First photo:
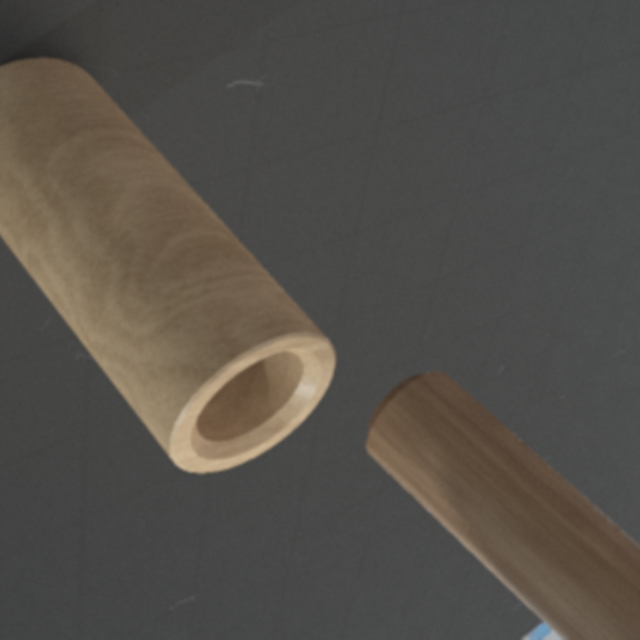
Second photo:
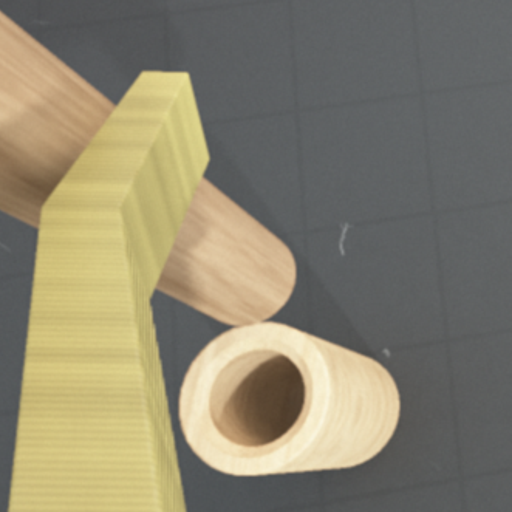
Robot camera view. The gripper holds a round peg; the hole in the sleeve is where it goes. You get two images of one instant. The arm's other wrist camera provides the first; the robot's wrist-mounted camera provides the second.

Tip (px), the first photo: [399, 405]
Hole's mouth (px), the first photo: [258, 404]
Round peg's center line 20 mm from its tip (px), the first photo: [505, 503]
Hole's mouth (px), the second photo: [254, 396]
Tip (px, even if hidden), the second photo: [252, 280]
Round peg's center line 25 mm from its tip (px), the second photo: [187, 238]
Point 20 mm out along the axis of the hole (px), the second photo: [209, 390]
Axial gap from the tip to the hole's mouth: 7.6 mm
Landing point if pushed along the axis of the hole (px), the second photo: [266, 288]
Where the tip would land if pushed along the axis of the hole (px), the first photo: [365, 367]

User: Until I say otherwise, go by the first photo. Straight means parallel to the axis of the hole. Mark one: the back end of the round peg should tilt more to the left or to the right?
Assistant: left

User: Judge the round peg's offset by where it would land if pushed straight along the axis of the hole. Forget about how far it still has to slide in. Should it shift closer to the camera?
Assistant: Yes

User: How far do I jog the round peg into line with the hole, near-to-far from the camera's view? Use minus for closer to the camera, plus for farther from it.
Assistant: -10.2 mm

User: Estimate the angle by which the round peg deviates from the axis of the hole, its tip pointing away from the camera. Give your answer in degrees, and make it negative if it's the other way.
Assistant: -1

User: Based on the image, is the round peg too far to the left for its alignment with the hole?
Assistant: No

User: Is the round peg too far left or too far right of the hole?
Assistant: right
